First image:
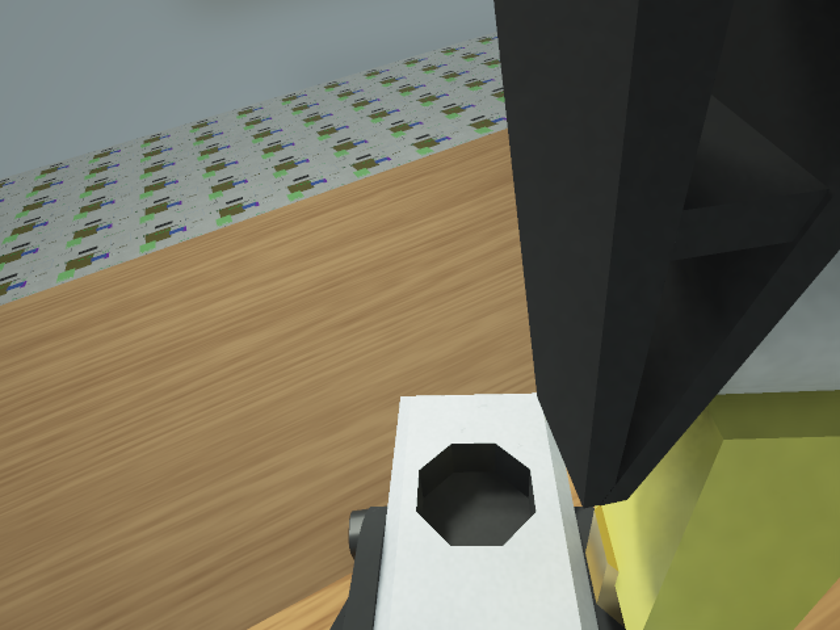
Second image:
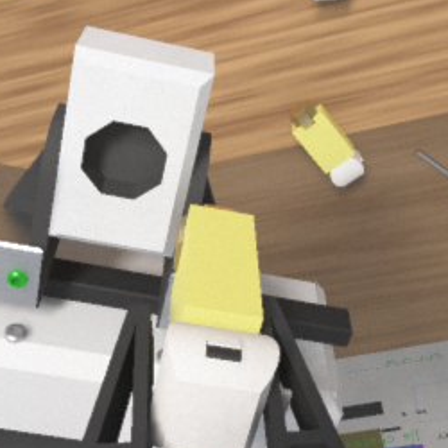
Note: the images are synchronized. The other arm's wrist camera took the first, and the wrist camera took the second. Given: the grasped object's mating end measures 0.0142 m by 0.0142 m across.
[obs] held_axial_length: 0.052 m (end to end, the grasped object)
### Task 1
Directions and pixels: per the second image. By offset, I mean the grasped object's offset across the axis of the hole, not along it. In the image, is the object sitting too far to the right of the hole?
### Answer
Yes
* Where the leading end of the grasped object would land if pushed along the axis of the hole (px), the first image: [651, 582]
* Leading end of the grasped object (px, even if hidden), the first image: [651, 580]
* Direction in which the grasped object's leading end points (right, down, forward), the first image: [0.10, 0.78, 0.61]
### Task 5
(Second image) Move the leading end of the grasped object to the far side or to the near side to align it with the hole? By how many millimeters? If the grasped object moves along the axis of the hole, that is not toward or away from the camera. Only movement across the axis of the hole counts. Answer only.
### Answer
14.4 mm to the near side
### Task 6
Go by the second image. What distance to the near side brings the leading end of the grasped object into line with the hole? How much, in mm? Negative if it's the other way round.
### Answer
+14.4
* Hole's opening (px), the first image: [474, 489]
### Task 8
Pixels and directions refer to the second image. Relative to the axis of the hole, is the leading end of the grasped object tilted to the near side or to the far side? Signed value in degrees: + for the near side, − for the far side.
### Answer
0
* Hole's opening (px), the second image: [123, 161]
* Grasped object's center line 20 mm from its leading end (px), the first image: [690, 481]
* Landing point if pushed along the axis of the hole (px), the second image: [211, 233]
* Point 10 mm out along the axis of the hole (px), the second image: [118, 184]
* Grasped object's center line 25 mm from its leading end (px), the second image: [211, 307]
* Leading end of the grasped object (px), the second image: [211, 234]
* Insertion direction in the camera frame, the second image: [-0.03, -0.45, 0.89]
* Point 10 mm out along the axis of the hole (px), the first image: [472, 445]
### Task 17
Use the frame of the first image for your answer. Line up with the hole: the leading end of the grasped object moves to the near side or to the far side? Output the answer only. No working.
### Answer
Far side
